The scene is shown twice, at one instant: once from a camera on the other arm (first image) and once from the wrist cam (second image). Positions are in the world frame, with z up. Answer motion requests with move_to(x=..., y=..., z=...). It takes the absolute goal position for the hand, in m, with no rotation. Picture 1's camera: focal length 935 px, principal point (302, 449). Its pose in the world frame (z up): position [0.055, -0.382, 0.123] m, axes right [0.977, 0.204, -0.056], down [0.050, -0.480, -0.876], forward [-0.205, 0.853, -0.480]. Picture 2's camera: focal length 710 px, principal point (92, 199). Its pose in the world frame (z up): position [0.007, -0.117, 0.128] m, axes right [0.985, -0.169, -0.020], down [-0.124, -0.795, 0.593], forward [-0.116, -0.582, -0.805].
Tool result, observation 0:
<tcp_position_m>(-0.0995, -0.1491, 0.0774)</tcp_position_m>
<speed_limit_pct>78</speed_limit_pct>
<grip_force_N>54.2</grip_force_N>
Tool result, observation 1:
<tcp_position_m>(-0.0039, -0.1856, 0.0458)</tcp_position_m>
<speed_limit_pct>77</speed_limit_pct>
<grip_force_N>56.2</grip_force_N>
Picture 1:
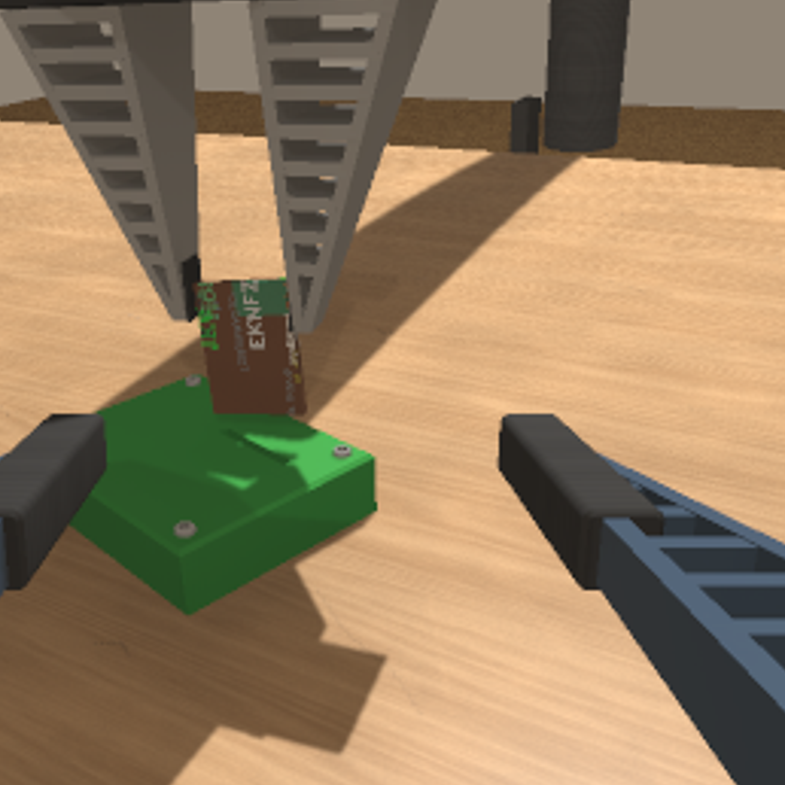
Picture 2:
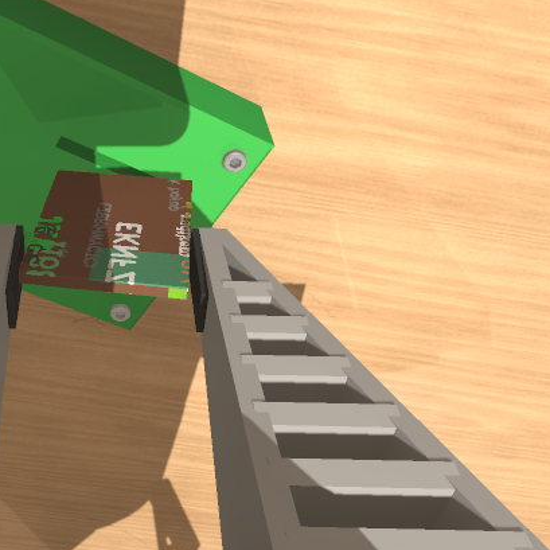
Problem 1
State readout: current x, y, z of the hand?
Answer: (-0.0039, -0.1856, 0.0458)

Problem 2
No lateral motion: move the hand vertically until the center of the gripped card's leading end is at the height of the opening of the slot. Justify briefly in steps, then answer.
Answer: Now at (-0.0039, -0.1856, 0.0458)
Move by (0.0000, 0.0000, -0.0077)
x: -0.0039 + 0.0000 = -0.0039
y: -0.1856 + 0.0000 = -0.1856
z: 0.0458 - 0.0077 = 0.0381
Final answer: move_to(x=-0.0039, y=-0.1856, z=0.0381)
